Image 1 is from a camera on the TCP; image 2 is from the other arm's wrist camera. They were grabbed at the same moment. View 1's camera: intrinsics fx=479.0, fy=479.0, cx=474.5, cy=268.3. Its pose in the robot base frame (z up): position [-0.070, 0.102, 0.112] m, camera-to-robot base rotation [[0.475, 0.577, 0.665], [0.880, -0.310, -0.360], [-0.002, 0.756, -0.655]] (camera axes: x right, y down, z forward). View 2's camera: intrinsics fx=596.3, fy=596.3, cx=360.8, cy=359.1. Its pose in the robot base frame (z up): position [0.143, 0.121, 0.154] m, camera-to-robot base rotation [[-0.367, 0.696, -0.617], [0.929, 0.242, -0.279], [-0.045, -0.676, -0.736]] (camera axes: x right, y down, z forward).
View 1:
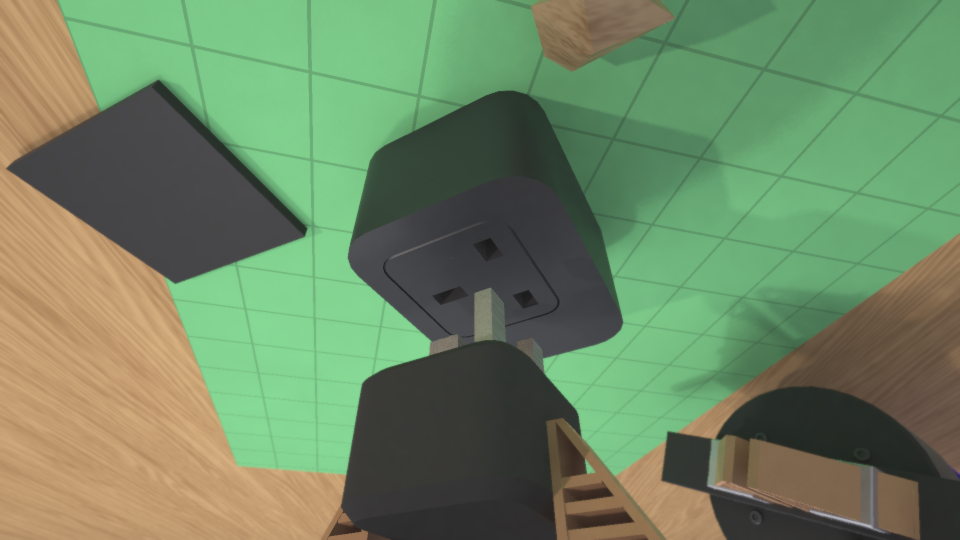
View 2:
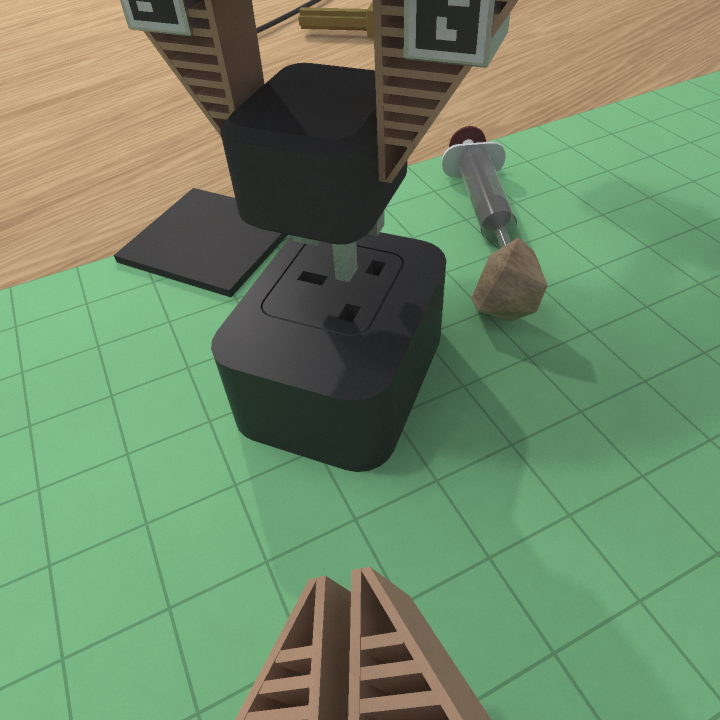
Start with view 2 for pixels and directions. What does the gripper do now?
It's lined up and straight, so slide it straight in.
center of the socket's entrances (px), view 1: (475, 287)
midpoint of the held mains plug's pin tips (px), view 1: (475, 332)
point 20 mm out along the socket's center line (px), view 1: (475, 354)
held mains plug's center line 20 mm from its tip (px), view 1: (474, 411)
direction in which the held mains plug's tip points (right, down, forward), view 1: [0.00, -0.76, 0.65]
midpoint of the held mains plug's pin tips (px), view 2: (331, 245)
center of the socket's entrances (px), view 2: (334, 283)
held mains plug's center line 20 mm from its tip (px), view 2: (325, 184)
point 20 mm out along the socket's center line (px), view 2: (328, 229)
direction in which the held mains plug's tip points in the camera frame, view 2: [0.04, 0.68, 0.74]
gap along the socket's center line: 14 mm
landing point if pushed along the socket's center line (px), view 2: (334, 282)
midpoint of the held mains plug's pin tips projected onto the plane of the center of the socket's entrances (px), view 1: (475, 286)
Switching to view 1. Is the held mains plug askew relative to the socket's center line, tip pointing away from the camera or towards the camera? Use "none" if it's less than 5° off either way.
none
